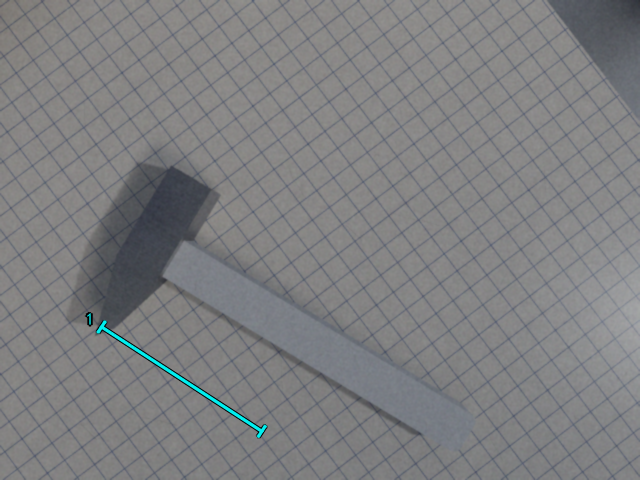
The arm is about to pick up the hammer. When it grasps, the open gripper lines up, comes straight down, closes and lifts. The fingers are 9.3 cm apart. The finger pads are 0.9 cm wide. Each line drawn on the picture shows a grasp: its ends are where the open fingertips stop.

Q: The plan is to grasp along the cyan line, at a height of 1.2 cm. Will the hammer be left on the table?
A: Yes.
